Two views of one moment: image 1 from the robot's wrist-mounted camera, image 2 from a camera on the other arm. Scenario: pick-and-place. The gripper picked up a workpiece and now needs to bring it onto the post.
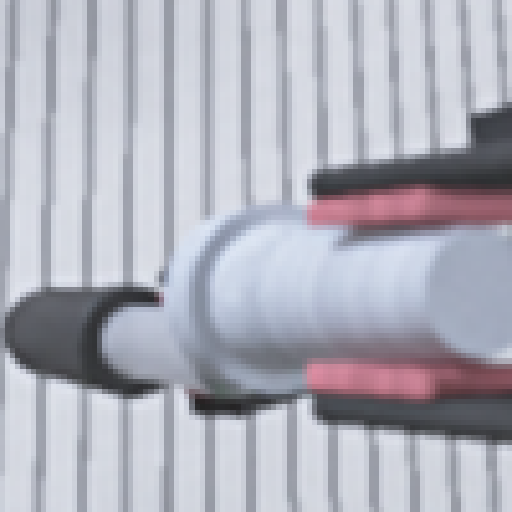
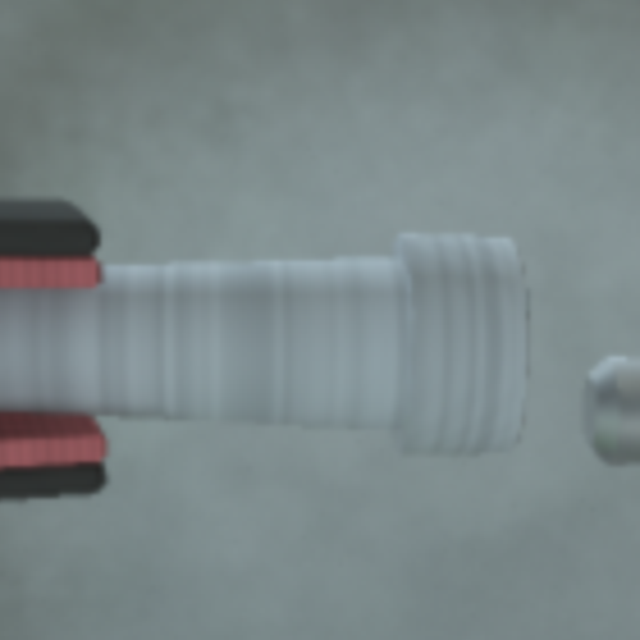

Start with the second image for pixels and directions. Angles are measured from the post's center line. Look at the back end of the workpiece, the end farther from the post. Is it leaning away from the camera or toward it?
Toward it
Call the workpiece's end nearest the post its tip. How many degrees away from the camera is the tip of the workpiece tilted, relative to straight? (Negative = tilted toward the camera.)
2°
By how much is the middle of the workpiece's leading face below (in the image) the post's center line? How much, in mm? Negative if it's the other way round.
-6.1
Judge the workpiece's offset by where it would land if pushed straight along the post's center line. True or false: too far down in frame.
False
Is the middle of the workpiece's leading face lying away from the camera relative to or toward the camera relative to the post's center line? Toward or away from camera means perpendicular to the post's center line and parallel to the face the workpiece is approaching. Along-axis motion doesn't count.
Toward
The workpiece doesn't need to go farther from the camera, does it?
Yes, it does.
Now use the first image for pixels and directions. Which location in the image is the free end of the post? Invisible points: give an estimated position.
(235, 353)
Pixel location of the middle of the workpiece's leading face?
(251, 298)
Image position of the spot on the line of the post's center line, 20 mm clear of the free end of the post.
(286, 358)
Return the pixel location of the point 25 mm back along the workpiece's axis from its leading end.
(332, 296)
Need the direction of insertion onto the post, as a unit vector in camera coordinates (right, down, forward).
[-0.30, 0.03, 0.95]
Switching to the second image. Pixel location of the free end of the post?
(589, 411)
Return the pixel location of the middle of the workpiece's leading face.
(508, 345)
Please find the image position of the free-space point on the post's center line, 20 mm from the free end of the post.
(373, 411)
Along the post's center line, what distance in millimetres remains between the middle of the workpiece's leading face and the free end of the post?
7.9 mm
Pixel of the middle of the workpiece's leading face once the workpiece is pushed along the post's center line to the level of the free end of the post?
(591, 347)
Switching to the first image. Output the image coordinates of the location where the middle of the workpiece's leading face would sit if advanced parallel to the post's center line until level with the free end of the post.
(233, 298)
